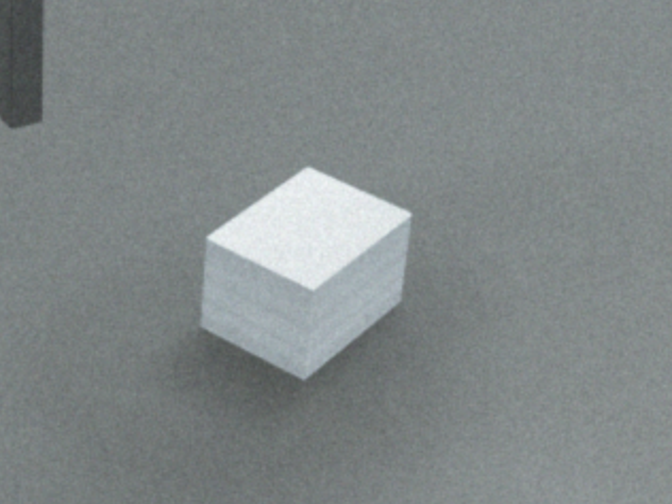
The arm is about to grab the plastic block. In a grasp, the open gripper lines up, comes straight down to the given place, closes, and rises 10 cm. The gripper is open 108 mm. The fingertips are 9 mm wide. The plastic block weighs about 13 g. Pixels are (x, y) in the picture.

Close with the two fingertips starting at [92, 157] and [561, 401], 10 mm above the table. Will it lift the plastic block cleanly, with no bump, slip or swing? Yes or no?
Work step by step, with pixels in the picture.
Way in: clear.
The fingers overlap it by 10 mm from their tips.
Width at the pads: 23 mm
Once gripped, the pads press on it head-on.
Weight: about 13 g
Center of mass: [305, 270], 0 mm horizontally from the middle of where it's gripped
The pads can hold that.
Answer: Yes
